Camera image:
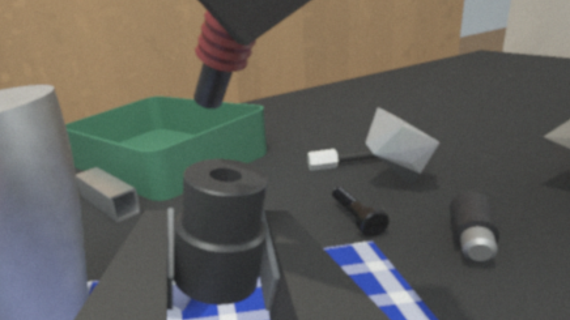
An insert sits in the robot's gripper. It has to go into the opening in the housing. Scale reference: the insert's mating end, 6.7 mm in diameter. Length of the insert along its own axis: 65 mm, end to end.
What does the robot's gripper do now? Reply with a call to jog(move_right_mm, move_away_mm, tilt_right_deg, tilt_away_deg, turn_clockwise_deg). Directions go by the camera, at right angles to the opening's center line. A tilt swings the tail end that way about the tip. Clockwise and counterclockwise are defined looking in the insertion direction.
jog(5.3, -13.3, -12, 17, 0)
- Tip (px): [207, 100]
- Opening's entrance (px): [225, 174]
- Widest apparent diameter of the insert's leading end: 30 px
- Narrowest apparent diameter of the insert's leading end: 16 px
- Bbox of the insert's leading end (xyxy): [192, 91, 221, 109]
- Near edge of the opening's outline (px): [225, 182]
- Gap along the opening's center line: 1.17 cm
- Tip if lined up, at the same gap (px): [231, 120]
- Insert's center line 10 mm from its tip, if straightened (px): [210, 53]
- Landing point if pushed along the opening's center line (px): [203, 149]
